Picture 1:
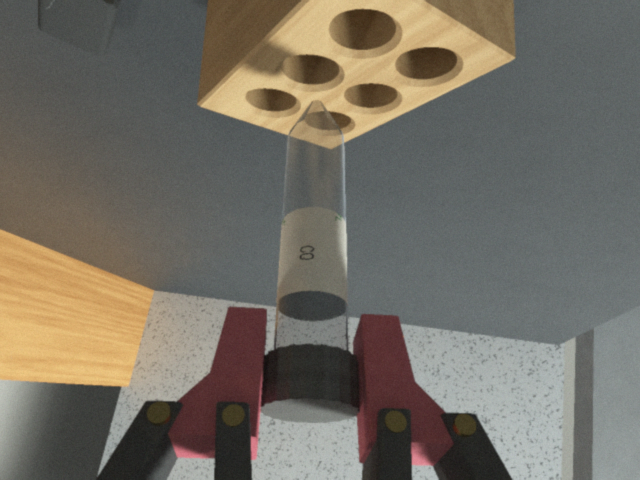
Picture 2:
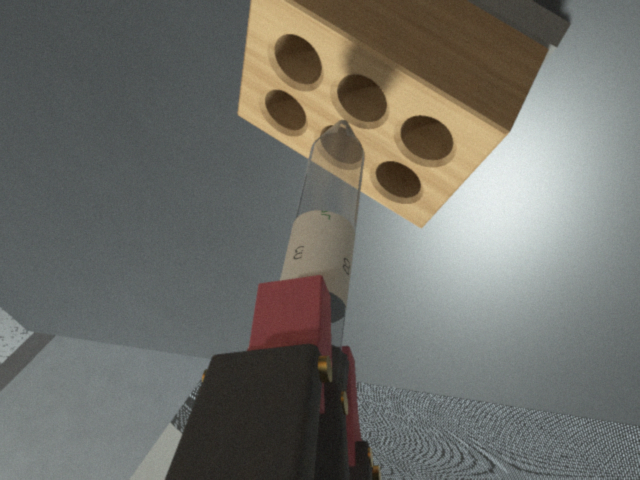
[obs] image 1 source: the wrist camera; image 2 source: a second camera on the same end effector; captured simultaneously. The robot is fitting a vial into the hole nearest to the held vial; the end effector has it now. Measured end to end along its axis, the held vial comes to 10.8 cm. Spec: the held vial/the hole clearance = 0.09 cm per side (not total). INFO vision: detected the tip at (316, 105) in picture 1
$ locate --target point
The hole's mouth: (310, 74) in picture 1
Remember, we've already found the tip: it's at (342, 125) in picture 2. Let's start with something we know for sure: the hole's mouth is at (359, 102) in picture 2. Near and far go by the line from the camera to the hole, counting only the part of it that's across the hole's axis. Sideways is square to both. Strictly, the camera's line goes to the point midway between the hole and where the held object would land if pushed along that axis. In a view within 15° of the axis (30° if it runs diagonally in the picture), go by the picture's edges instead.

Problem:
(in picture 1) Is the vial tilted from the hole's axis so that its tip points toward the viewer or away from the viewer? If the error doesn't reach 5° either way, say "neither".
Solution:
away
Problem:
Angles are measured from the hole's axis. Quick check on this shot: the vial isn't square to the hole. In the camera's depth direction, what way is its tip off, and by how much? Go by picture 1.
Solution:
Away from the camera, 21°
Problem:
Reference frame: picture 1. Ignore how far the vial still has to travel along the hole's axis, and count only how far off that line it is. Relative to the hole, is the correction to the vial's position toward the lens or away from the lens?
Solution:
Toward the lens
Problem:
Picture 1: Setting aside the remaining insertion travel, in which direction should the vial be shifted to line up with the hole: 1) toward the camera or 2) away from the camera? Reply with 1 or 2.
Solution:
1
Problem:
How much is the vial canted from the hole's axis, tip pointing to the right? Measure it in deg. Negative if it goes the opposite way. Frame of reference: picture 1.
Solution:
-1
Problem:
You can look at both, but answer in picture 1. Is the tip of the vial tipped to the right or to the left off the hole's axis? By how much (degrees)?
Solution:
1° left
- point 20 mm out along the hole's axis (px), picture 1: (307, 125)
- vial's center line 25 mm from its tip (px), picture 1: (315, 156)
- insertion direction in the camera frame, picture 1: [0.05, -0.98, 0.19]
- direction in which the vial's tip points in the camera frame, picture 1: [0.02, -0.84, 0.54]
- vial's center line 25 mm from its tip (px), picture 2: (334, 169)
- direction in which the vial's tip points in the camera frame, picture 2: [0.14, -0.77, 0.62]
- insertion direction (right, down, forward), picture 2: [0.49, -0.73, 0.48]
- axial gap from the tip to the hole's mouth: 10.6 mm
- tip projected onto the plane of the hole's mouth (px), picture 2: (355, 108)
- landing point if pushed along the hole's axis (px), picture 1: (318, 78)
